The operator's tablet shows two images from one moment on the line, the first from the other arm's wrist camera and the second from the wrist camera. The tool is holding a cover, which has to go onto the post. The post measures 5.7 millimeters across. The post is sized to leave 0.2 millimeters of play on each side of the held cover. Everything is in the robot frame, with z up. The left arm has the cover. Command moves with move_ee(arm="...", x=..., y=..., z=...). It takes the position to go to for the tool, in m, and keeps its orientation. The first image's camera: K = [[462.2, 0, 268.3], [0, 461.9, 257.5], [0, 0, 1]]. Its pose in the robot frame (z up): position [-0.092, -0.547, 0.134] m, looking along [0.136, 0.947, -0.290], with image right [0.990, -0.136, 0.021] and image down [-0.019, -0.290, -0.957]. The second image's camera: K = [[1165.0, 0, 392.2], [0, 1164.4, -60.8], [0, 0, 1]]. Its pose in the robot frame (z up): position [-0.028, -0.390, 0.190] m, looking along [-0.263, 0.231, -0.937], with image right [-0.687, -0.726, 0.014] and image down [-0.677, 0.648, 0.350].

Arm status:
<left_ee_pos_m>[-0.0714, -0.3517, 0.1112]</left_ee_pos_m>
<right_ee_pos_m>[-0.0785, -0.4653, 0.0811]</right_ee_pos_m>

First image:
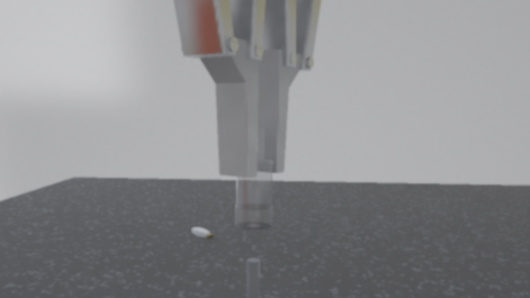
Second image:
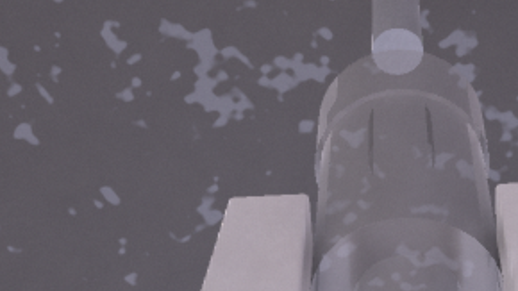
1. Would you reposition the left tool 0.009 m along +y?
move_ee(arm="left", x=-0.0714, y=-0.3427, z=0.1112)
